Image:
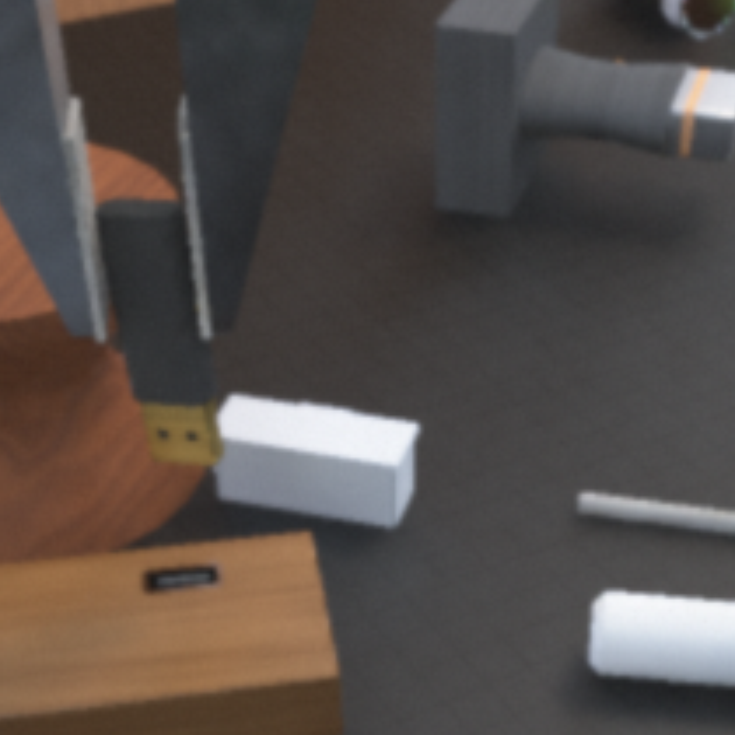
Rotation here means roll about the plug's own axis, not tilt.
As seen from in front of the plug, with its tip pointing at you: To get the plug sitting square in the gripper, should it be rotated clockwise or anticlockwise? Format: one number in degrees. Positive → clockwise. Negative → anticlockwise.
22
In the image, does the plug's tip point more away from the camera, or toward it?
Away
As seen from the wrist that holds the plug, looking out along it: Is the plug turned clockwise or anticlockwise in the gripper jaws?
Clockwise
